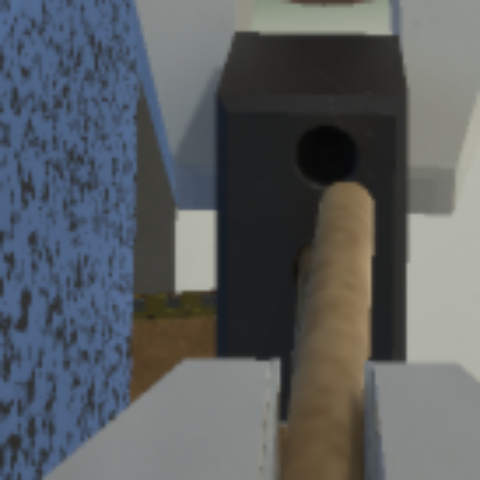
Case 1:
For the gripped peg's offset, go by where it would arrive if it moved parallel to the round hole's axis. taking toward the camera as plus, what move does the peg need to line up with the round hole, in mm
+4 mm
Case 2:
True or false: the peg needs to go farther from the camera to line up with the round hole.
False
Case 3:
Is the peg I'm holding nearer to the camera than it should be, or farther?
It's farther than it should be.
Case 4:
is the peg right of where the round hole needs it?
yes
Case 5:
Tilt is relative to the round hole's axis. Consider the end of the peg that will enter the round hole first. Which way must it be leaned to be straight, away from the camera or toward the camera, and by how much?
Toward the camera, 2°
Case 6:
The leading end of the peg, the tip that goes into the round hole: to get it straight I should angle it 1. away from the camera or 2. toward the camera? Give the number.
2
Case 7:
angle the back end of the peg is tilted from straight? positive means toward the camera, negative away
+2°
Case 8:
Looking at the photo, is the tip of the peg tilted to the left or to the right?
To the right.
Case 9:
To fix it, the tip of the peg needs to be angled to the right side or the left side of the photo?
It needs to be angled to the left side.
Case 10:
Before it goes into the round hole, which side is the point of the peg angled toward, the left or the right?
It's angled toward the right.
